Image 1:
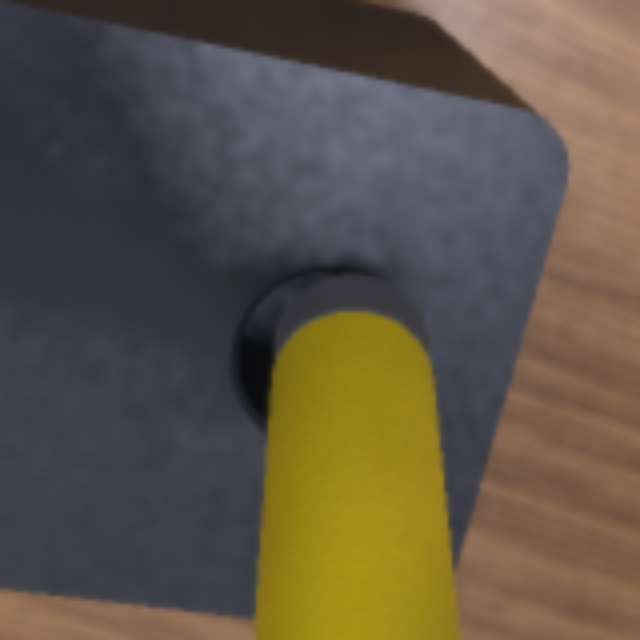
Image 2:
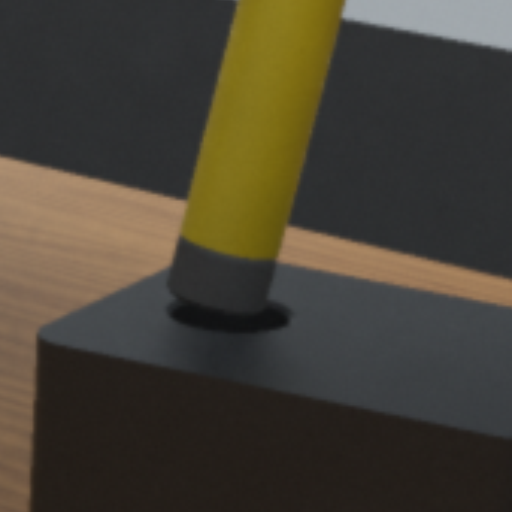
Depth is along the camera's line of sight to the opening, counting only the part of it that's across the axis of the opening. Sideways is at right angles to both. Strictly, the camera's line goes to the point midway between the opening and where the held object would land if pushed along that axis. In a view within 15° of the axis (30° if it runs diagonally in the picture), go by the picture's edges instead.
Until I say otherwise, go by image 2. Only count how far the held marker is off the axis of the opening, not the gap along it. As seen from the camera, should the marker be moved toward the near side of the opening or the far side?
far
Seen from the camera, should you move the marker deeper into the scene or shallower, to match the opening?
Deeper
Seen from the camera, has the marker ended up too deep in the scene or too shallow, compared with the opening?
Too shallow
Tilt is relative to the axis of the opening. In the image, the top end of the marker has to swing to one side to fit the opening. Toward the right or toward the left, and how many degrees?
Toward the left, 10°
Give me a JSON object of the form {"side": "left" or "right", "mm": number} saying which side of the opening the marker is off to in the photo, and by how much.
{"side": "left", "mm": 2.8}
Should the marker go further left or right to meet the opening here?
right
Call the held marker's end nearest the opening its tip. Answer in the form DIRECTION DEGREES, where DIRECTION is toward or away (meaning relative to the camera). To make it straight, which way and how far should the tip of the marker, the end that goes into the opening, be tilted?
away 3
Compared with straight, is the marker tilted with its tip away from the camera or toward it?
It's tilted with its tip toward the camera.
